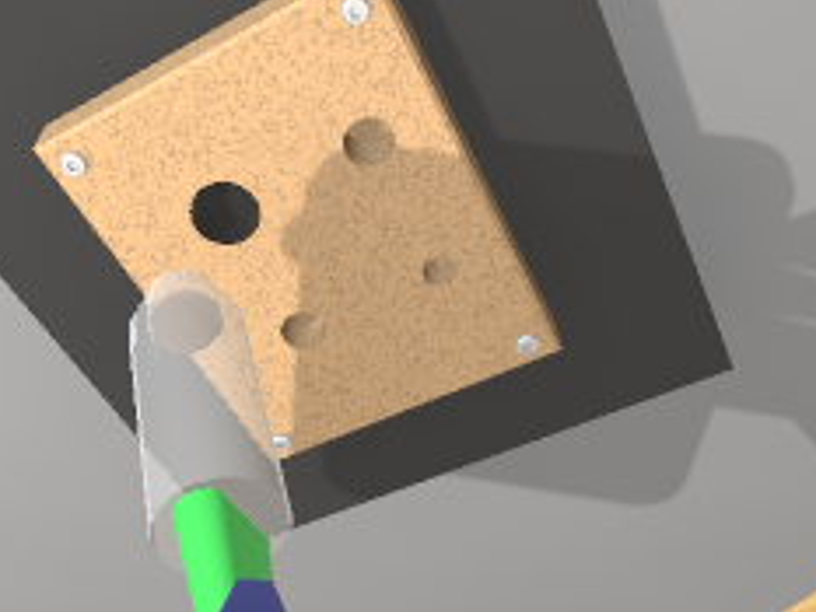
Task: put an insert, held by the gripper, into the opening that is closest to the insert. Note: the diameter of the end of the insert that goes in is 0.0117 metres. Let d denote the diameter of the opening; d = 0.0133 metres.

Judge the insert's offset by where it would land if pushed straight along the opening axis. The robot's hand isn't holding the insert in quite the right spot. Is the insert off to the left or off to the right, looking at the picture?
It's off to the left.
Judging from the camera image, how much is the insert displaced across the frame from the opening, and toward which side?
4.5 mm toward the left
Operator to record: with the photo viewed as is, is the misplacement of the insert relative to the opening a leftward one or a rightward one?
Leftward
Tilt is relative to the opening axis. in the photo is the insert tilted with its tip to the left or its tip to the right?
left
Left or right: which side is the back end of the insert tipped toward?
Right
